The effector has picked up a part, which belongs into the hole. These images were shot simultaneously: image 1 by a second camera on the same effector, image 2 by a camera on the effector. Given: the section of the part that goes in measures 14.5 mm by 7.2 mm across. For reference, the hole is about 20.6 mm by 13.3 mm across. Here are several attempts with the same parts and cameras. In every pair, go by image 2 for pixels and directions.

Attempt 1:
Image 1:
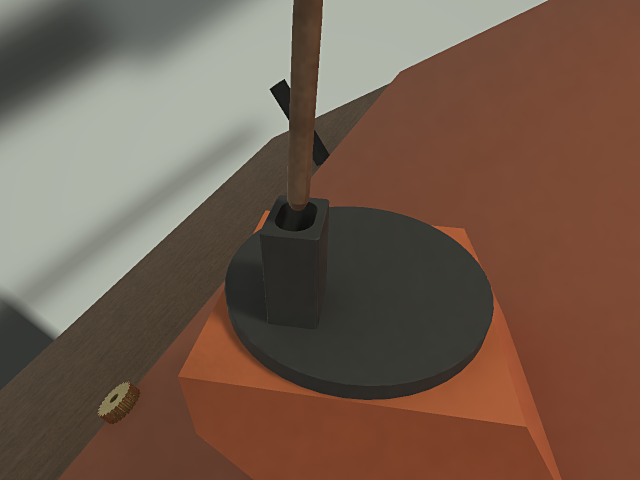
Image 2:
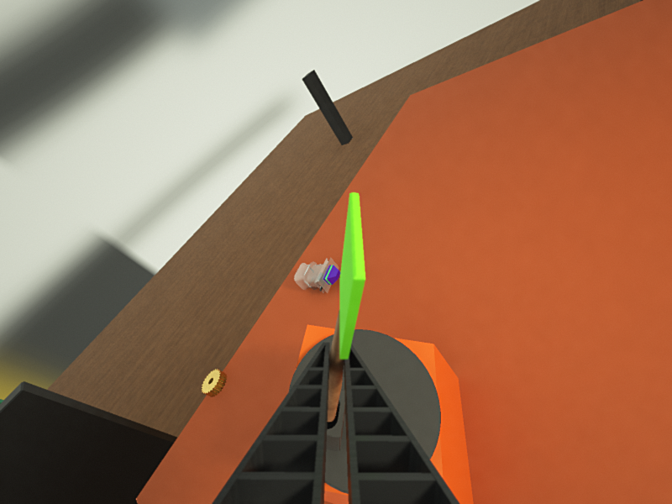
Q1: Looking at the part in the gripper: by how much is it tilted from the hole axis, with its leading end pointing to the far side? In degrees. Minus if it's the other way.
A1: +1
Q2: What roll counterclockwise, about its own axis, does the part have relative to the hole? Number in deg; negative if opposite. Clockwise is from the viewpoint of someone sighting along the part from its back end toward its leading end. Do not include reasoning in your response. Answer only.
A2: +9
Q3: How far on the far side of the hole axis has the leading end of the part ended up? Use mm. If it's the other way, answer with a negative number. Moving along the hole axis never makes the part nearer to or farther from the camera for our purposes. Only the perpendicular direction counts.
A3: -1.3
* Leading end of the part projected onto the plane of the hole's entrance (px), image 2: (329, 412)

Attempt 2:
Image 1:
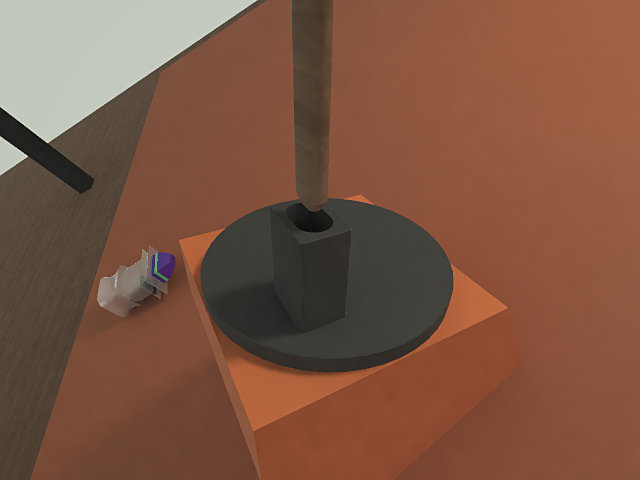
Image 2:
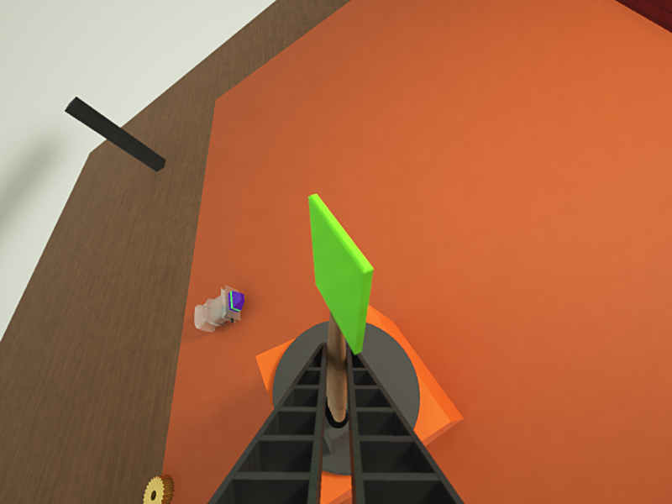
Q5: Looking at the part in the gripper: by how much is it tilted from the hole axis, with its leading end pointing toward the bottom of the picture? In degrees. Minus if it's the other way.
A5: 0
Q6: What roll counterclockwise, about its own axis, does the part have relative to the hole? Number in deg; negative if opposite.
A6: -1
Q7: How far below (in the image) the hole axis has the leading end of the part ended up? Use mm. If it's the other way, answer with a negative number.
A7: +1.8
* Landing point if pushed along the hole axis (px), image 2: (336, 413)

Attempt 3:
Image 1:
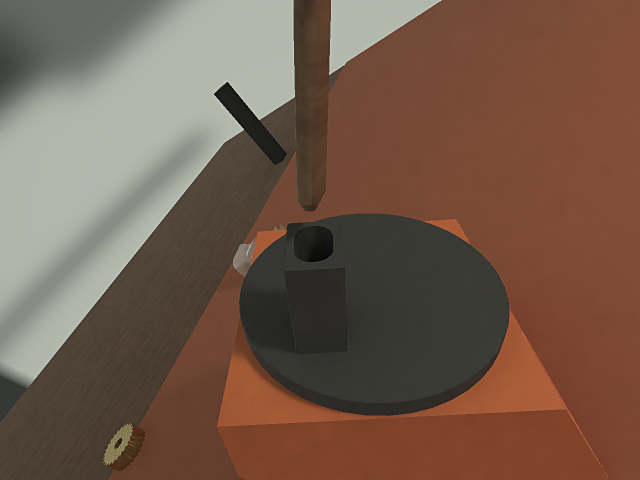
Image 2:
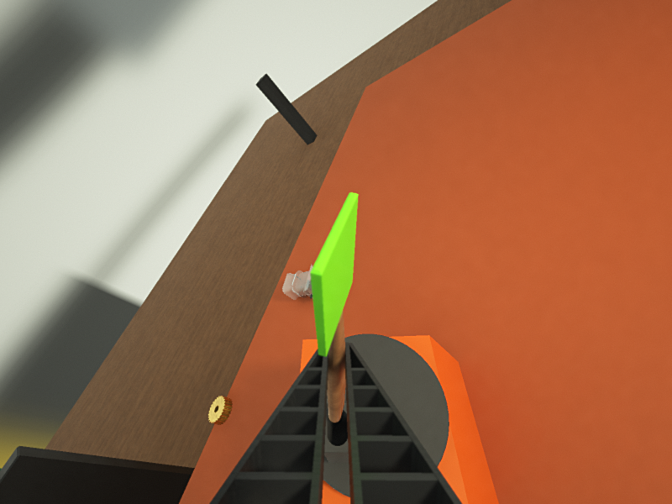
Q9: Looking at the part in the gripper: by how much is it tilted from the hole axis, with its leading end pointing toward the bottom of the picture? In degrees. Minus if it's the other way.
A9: +1
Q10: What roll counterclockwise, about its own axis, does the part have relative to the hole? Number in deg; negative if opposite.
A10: -17
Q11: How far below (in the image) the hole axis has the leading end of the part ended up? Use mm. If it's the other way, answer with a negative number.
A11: -5.8
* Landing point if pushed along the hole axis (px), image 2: (338, 416)

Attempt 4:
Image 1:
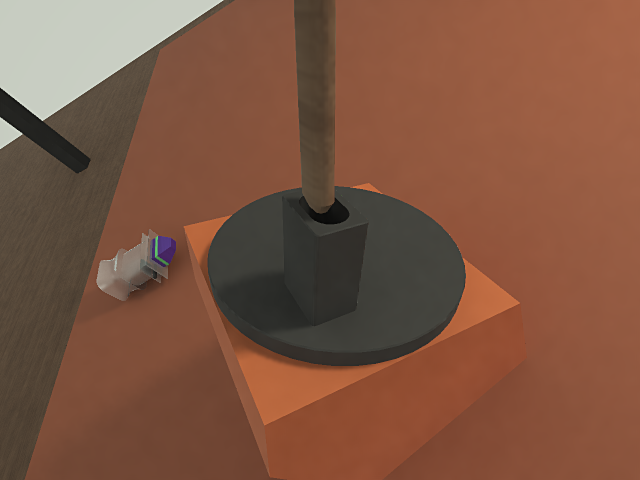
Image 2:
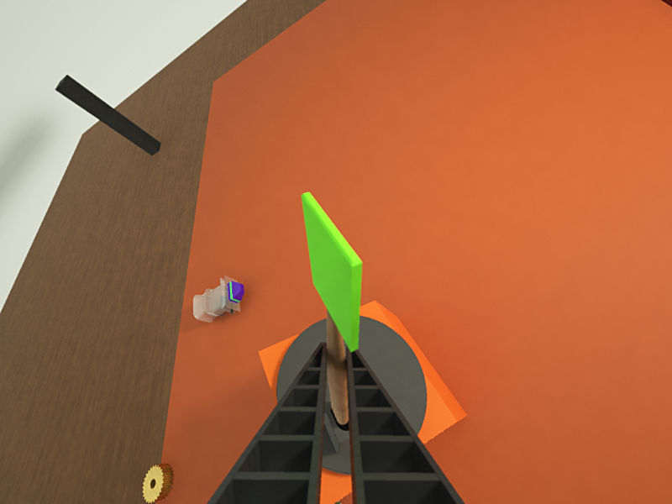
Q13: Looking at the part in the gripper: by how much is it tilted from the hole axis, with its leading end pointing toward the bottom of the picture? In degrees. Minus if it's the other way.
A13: +3
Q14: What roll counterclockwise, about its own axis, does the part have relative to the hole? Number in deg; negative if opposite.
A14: -1
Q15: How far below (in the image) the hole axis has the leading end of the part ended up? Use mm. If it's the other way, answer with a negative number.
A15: +1.0
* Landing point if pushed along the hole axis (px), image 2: (340, 413)
